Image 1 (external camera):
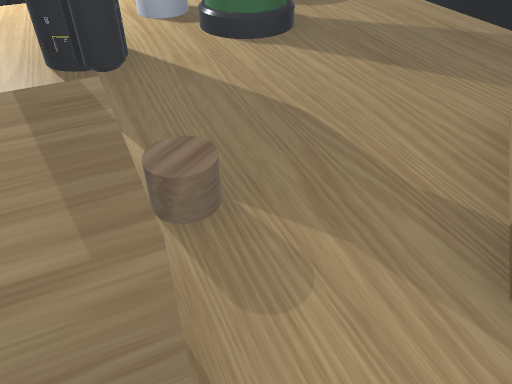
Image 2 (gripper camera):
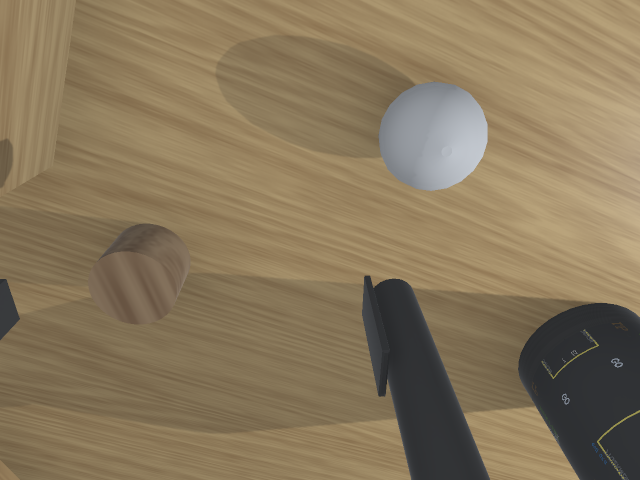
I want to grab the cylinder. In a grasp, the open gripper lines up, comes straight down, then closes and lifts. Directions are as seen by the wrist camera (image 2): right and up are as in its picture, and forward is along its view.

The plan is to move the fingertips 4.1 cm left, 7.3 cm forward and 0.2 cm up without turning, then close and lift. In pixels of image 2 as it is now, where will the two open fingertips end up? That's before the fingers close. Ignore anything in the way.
(35, 269) and (249, 267)

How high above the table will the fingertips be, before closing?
0.8 cm

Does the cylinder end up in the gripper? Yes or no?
Yes
